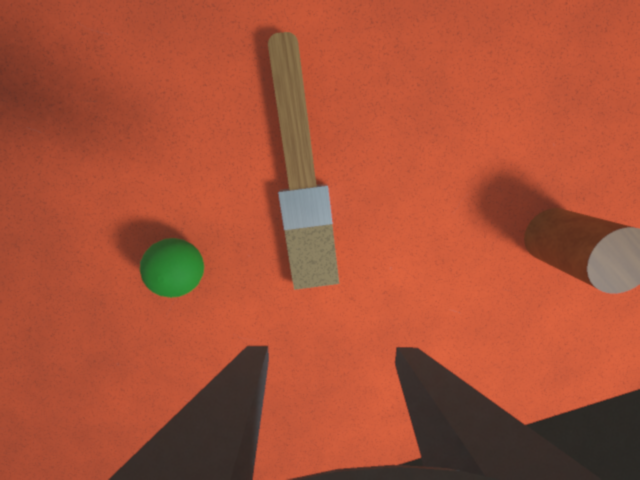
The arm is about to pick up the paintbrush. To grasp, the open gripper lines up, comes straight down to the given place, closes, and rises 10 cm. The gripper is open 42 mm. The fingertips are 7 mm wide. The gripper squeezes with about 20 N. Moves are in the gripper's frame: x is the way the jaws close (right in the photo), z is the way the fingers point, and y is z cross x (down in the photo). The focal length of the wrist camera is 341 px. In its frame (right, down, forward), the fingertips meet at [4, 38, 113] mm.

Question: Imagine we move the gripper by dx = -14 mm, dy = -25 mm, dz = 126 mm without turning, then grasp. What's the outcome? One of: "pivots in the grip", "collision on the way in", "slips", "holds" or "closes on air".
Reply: closes on air

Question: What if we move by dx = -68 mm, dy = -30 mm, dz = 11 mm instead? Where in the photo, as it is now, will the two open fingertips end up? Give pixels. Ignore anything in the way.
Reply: [63, 251] and [193, 254]
